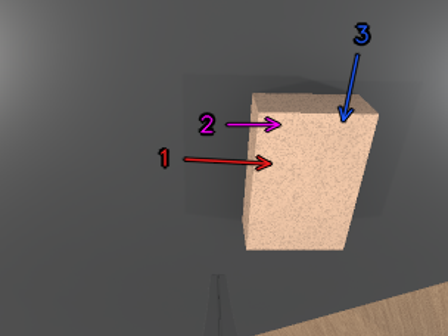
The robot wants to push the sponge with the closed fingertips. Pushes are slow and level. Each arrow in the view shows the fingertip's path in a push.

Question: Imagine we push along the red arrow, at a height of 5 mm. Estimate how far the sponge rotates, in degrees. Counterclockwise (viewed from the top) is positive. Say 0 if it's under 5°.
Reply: 0
